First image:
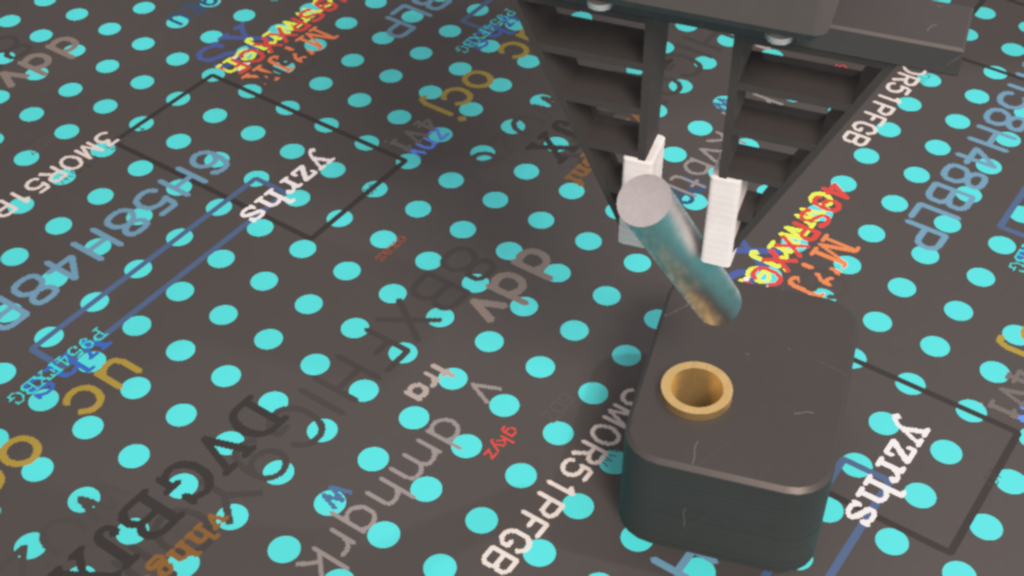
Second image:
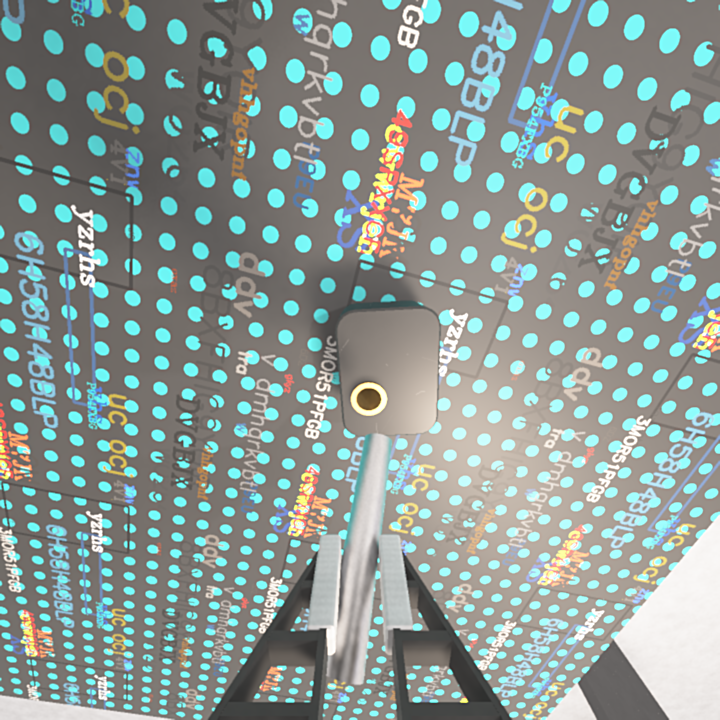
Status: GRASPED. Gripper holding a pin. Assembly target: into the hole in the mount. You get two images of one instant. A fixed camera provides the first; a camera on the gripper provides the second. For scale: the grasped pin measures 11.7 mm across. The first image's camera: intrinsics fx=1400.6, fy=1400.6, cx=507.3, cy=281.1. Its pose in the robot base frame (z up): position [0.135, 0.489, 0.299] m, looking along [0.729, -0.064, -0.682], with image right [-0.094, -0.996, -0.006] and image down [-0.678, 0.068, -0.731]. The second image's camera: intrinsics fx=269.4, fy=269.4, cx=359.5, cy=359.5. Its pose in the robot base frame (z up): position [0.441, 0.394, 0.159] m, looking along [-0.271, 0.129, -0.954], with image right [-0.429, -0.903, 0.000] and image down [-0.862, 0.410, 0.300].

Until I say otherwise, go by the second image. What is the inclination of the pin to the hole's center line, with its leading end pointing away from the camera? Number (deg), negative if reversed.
-30
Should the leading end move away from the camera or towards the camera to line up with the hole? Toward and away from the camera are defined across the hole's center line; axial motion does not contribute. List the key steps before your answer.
The second image: leading end at [378, 440], hole at [368, 399]
The first image: leading end at [718, 302], hole at [696, 387]
Let g be the gap along the axis, d the offset away from the second image's camera, and s the offset to the right in the second image
s ≈ 2.7 mm
In the second image it looks 17.2 mm out along the axis: 0.44 g + 0.9 d - 0.02 s = 17.2
In the first image it looks 21.2 mm out along the axis: 0.68 g - 0.73 d - 0.05 s = 21.2
Solving: g = 34.1 mm, d = 2.5 mm
=> towards
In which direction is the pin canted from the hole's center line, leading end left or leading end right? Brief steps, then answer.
Leading end at [378, 440]
50 mm back along its center line: [354, 594]
If it were straight, that would be at [391, 559]
The difference has a component of 43.2 px left
At about 3.65 px/mm, that's 43.2 / 3.65 = 11.8 mm
Its tail end leans asin(11.8 / 50) = 14° that way, so its leading end points right
=> right
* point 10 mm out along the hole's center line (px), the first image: [700, 361]
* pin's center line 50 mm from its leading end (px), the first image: [665, 229]
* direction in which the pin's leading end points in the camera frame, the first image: [0.36, 0.33, 0.87]
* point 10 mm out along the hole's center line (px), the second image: [369, 408]
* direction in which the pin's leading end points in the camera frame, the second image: [0.19, -0.74, 0.65]
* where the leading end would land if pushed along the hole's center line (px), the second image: [374, 403]
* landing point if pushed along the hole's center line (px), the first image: [705, 396]
